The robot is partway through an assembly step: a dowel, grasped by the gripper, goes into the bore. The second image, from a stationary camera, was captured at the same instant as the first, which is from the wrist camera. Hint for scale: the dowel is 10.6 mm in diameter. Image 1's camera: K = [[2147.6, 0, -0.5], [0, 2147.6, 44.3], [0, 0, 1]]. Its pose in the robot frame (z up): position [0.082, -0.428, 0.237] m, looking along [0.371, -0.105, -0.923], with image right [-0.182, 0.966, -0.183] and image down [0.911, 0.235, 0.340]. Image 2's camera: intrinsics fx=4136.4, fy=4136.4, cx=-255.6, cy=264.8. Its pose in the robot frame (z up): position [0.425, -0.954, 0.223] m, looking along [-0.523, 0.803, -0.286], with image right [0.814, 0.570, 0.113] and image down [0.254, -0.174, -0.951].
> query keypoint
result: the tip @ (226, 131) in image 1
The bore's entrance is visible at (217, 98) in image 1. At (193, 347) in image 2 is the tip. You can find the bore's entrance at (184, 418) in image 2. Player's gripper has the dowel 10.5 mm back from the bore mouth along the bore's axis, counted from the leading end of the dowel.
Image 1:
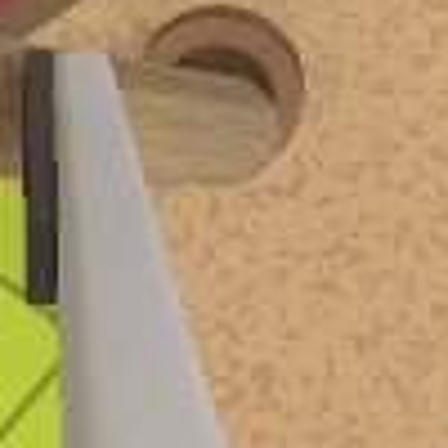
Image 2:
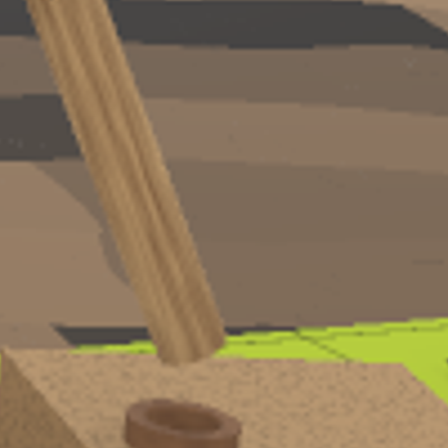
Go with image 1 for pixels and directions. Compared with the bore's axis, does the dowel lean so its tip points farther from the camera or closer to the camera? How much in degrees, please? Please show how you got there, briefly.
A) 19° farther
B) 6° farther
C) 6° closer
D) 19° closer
Tip at (226, 131)
30 mm back along its center line: (106, 118)
If it were straight, that would be at (196, 265)
The difference has a component of 104.3 px closer to the camera
At about 10.79 px/mm, that's 104.3 / 10.79 = 9.7 mm
Its back end leans asin(9.7 / 30) = 19° that way, so its tip points farther from the camera
So: A
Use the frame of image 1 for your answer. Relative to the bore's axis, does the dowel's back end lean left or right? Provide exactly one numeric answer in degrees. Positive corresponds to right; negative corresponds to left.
-20
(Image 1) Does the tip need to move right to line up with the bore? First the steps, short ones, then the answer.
Tip at (226, 131), bore at (217, 98)
Gap along the axis ≈ 10.5 mm
Pushed straight in, it lands at (235, 92)
Its miss has a component of 16.0 px right
Scale that way ≈ 9.9 px/mm
Offset = 16.0 / 9.9 = 1.6 mm
So: no
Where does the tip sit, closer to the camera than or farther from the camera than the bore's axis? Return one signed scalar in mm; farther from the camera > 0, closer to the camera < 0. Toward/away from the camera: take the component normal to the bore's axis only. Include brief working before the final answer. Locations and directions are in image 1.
Image 1: tip at (226, 131), bore at (217, 98)
Image 2: tip at (193, 347), bore at (184, 418)
Let g be the gap along the axis, d the offset away from image 1's camera, and s the offset to the right in image 1
s ≈ 1.6 mm
In image 1 it looks 2.9 mm out along the axis: 0.37 g + 0.93 d - 0.01 s = 2.9
In image 2 it looks 10.6 mm out along the axis: 0.95 g - 0.13 d + 0.28 s = 10.6
Solving: g = 10.5 mm, d = -1.1 mm
So: -1.1
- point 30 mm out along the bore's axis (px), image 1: (187, 220)
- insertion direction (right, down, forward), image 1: [0.18, -0.34, 0.92]
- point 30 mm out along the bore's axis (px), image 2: (213, 225)
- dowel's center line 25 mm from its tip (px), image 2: (139, 200)
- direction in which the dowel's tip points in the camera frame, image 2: [0.35, 0.86, 0.36]
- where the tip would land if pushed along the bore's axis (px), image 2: (182, 414)
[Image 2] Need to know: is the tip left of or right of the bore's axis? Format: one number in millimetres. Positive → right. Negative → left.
-0.3
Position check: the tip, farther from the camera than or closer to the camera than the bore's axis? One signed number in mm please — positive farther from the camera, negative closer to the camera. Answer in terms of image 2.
+1.9
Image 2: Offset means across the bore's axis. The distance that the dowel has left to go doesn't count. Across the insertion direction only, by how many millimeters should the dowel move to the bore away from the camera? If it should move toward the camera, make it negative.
-1.9 mm
